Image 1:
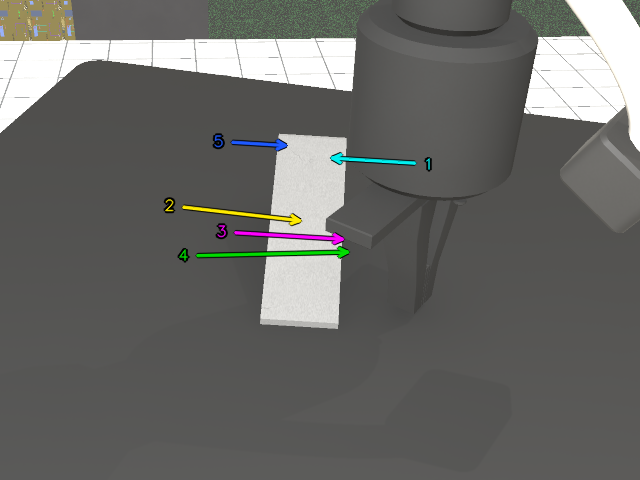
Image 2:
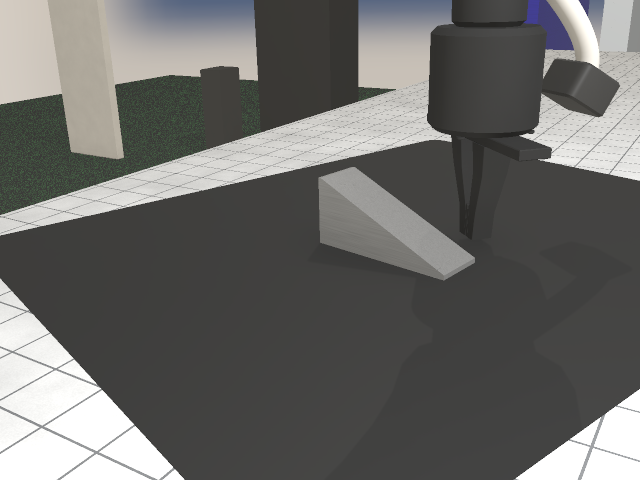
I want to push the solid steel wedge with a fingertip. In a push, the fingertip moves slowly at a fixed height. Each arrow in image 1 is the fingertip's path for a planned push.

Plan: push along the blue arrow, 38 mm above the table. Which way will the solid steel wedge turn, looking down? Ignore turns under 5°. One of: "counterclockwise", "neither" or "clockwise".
clockwise
